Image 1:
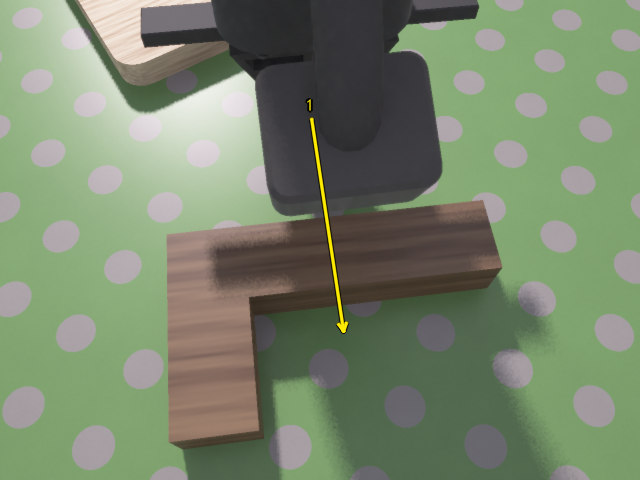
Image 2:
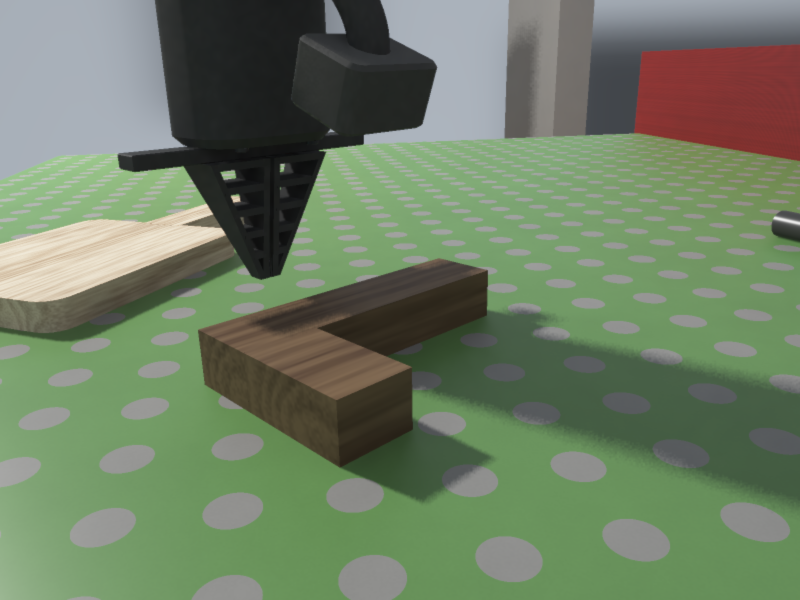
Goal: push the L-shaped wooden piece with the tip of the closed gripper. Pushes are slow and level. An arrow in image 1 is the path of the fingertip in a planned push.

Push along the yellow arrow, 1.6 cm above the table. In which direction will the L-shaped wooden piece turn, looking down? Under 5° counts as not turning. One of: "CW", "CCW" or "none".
CW

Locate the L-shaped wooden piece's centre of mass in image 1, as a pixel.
(302, 290)
